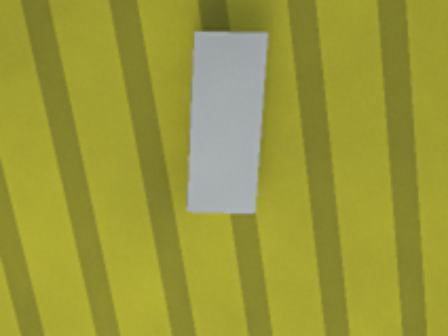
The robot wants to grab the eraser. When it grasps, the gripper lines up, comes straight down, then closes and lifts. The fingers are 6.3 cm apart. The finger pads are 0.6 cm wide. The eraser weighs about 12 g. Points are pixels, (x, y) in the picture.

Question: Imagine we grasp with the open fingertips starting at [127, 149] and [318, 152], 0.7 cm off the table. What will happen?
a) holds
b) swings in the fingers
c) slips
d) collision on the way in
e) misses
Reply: a
